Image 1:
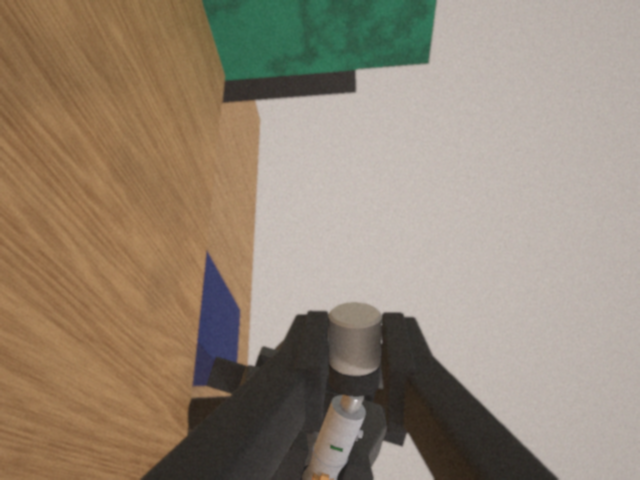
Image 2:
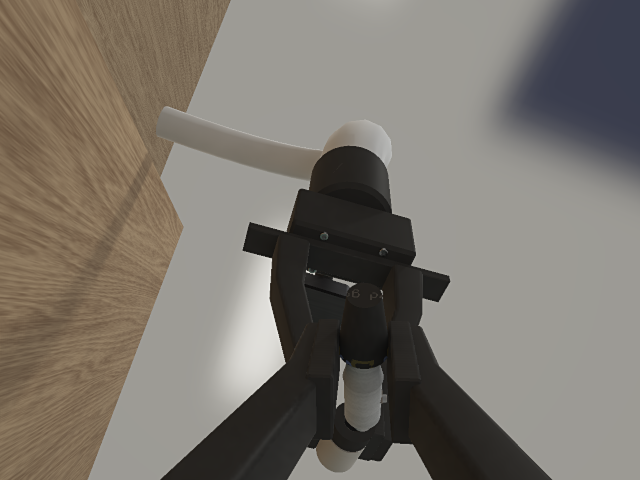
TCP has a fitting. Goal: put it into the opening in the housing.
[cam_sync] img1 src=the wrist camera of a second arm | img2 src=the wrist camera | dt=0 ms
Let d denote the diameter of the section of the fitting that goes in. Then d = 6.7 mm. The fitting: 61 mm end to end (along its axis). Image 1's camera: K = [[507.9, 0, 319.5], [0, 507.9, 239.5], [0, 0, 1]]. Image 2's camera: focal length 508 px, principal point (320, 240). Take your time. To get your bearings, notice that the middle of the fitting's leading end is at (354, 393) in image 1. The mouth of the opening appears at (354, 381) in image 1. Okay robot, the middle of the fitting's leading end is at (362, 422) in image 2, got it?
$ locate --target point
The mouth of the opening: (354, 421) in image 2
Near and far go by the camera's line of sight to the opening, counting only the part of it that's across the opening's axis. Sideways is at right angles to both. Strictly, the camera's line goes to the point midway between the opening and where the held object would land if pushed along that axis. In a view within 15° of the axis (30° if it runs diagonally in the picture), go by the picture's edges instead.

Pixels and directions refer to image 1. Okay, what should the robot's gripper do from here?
Swing the fitting's tail end 18 degrees right, pivoting on its tip. Shift the fitting 6 mm toward the camera. Then guide it straight in.
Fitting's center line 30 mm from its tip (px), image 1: (326, 461)
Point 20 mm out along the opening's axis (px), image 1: (353, 433)
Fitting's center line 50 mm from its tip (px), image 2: (363, 322)
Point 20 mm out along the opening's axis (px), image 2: (373, 390)
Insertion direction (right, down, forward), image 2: [-0.27, 0.74, 0.62]
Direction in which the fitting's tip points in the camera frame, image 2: [0.04, 0.78, 0.62]
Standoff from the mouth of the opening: 9 mm
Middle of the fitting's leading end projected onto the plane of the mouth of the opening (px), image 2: (354, 435)
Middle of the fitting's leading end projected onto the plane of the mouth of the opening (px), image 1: (354, 371)
